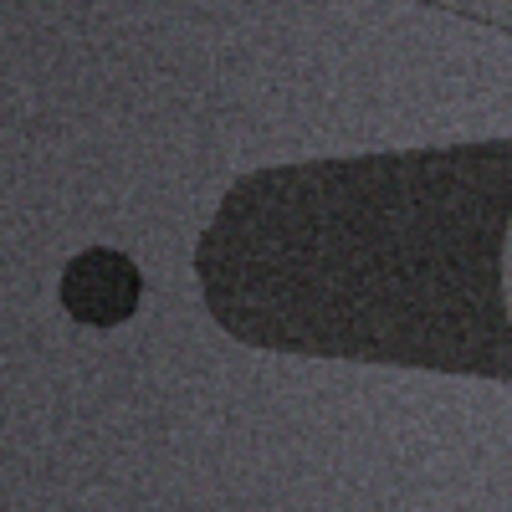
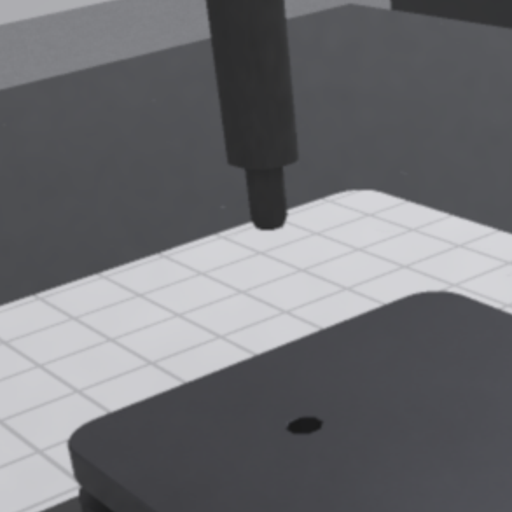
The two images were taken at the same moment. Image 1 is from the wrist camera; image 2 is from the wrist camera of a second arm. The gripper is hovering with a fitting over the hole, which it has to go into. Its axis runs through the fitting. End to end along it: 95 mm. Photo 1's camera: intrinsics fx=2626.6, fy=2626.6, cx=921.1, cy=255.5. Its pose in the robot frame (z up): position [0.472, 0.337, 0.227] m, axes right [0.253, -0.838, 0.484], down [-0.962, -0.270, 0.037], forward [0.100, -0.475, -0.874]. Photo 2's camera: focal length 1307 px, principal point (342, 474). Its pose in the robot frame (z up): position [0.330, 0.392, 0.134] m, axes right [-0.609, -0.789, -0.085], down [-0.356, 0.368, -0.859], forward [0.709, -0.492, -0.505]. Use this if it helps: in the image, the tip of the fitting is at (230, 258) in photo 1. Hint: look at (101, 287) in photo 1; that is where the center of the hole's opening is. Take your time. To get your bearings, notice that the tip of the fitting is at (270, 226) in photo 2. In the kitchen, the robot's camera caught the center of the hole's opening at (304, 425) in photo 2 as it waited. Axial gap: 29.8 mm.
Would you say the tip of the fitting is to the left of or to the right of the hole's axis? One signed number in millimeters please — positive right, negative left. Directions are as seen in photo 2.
-1.5

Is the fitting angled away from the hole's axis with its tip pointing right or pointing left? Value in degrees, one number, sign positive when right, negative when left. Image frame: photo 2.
0

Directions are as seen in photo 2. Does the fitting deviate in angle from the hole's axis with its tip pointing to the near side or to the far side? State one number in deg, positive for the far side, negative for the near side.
-4

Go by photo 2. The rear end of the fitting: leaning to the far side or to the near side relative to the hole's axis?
Far side

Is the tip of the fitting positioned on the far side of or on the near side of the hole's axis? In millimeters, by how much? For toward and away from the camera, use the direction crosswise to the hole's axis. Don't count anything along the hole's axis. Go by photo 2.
3.0 mm to the far side

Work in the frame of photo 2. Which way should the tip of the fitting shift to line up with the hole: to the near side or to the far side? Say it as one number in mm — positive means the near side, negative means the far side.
3.0

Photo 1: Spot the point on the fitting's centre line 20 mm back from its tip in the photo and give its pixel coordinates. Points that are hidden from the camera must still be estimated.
(347, 258)

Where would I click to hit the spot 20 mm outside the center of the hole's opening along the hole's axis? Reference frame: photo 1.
(169, 303)

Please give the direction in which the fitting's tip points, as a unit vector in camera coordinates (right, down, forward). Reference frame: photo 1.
[-0.53, 0.00, 0.85]

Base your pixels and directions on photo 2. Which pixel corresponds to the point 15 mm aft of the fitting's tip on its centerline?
(258, 116)

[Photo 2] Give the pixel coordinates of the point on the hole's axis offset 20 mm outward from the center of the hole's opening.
(290, 299)

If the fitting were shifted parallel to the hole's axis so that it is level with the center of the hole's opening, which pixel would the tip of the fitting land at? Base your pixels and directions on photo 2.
(293, 417)

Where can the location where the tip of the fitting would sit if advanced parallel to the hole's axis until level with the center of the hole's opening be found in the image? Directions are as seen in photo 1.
(119, 241)

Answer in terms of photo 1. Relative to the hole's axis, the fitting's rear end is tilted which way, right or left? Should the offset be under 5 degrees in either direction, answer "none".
none

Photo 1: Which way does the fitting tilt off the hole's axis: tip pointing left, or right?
Left
